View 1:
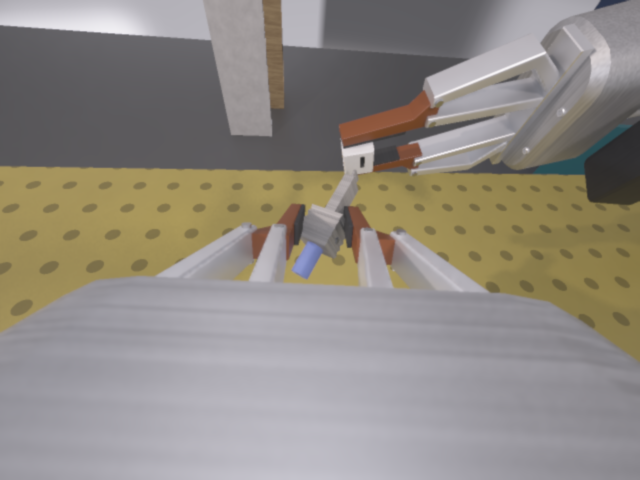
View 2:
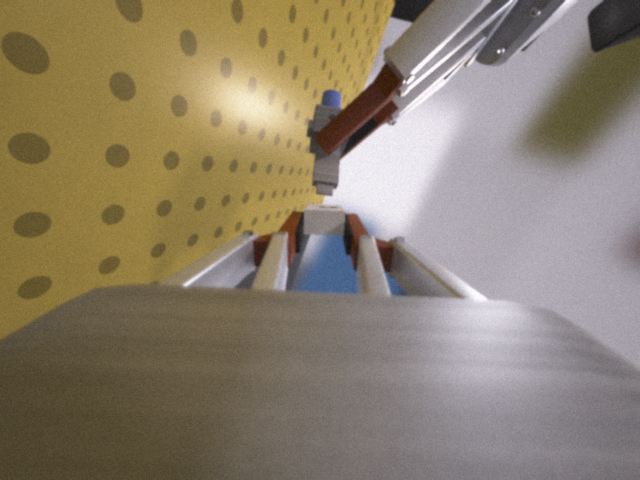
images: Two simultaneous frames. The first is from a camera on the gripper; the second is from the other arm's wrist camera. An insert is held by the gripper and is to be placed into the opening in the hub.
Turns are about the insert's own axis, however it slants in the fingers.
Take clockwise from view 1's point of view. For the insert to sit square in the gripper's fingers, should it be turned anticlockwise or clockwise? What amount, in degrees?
19° clockwise
